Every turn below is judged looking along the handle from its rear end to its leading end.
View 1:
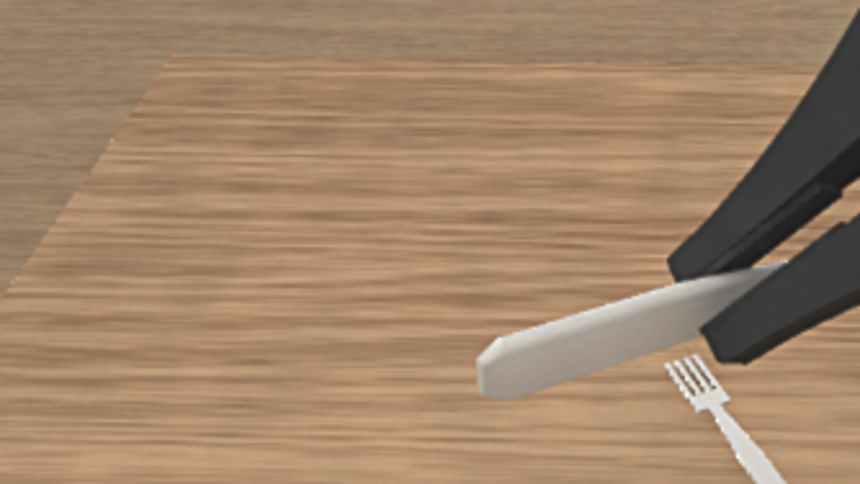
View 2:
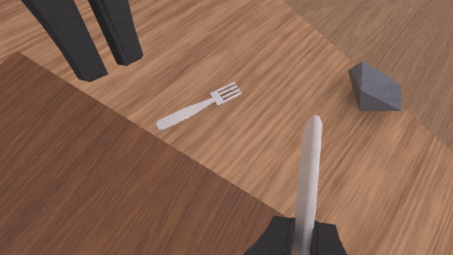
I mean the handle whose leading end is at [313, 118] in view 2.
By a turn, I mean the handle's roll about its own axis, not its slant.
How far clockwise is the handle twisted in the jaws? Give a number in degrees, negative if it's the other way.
+24
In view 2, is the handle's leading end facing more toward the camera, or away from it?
Away
